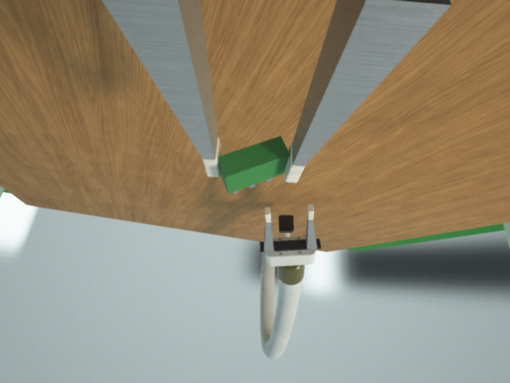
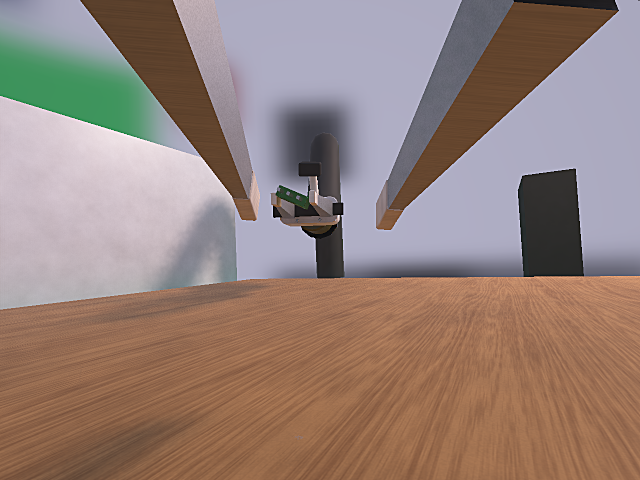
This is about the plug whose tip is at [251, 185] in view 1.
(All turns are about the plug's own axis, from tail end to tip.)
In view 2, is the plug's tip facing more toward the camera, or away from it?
Toward
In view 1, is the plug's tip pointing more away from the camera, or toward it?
Away
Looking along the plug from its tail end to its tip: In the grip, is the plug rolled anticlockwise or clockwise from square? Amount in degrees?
Anticlockwise, 25 deg
